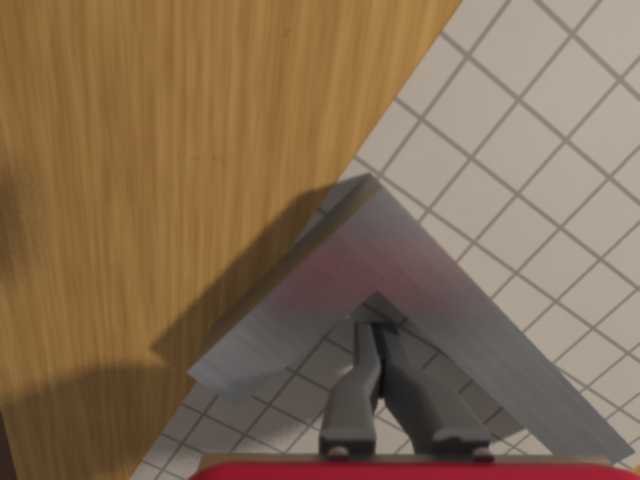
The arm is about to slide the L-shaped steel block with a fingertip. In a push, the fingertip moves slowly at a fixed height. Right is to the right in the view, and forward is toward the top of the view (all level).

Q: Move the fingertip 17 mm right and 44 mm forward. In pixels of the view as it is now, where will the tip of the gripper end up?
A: (424, 240)

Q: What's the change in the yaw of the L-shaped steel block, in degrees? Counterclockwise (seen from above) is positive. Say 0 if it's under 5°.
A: -16

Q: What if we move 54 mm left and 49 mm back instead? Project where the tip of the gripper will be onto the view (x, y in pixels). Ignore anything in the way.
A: (249, 430)

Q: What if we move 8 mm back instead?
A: (371, 358)
